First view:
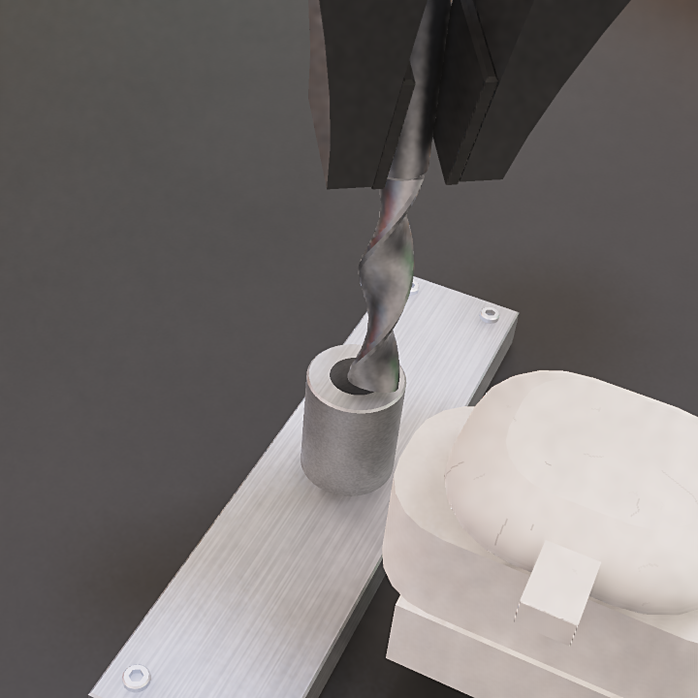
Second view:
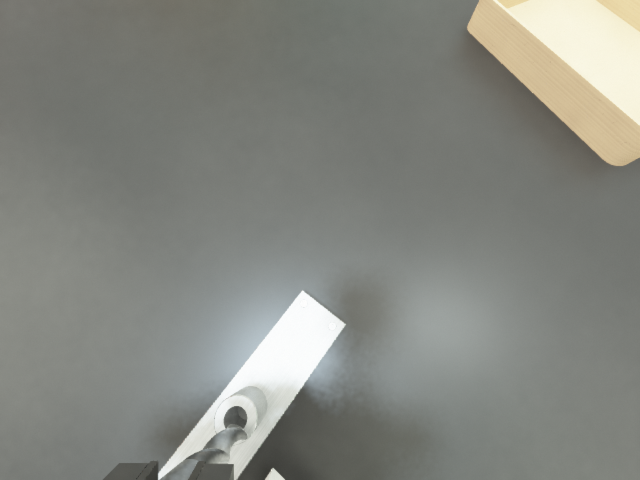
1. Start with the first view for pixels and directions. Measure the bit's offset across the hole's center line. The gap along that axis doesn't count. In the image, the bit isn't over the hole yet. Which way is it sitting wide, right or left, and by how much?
Right, 3.0 mm
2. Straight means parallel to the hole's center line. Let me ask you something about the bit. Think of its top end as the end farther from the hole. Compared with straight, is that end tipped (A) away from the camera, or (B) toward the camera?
A
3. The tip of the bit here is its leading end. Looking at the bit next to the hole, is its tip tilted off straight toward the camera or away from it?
Its tip is tilted off toward the camera.
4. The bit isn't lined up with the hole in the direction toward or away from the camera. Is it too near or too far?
Too near
